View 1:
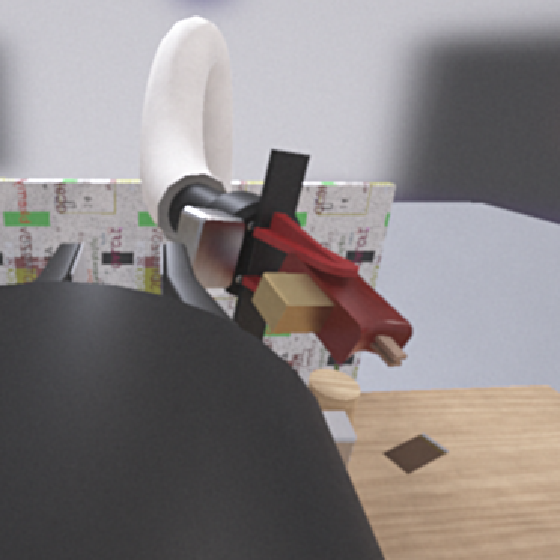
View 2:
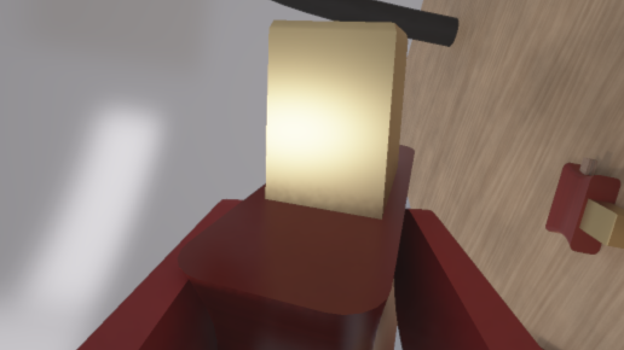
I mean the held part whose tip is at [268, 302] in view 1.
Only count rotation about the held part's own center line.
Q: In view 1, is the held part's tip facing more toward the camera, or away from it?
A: Toward

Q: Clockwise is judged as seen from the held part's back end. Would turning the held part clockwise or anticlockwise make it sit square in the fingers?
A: Clockwise
